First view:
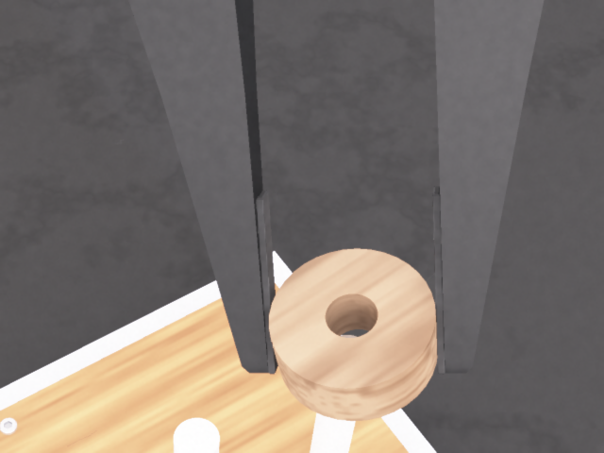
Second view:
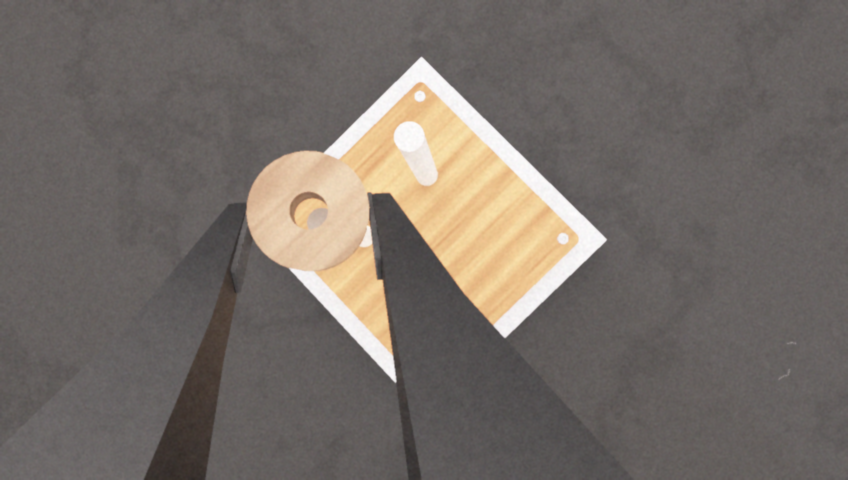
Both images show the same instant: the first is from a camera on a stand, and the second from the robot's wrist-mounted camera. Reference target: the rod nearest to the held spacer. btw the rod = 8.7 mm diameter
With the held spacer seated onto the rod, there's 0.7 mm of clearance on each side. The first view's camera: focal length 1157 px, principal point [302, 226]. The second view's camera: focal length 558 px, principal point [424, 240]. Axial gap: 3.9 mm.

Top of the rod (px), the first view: [348, 353]
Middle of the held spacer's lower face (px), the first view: [357, 350]
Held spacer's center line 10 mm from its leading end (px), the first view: [352, 322]
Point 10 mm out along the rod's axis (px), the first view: [354, 326]
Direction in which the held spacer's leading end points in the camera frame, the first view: [0.13, 0.62, 0.78]
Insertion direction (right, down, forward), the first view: [-0.07, 0.61, 0.79]
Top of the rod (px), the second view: [321, 222]
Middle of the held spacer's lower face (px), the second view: [312, 216]
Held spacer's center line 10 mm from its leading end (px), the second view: [309, 211]
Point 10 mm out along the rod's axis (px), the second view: [311, 219]
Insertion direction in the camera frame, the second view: [0.08, 0.06, 0.99]
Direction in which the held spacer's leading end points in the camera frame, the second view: [-0.12, 0.08, 0.99]
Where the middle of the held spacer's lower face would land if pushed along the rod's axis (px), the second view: [316, 217]
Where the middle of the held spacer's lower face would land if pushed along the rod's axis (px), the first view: [355, 360]
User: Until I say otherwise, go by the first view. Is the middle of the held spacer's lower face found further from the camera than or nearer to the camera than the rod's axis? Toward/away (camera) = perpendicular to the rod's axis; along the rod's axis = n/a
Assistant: Nearer
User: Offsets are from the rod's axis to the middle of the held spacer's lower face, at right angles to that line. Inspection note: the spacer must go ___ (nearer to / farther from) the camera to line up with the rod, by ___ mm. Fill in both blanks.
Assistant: Farther from, 1.5 mm
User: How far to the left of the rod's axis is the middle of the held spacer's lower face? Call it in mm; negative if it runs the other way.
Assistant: -1.6
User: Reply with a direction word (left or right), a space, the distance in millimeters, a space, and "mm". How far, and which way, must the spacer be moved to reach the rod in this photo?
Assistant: left 1.6 mm
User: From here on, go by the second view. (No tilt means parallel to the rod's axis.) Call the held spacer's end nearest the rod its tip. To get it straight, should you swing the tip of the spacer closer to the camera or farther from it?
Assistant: closer
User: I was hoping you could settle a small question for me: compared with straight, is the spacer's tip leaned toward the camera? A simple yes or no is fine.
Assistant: No
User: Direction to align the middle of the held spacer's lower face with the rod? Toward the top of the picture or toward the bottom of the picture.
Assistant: Down
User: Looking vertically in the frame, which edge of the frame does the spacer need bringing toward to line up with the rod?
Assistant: The bottom edge
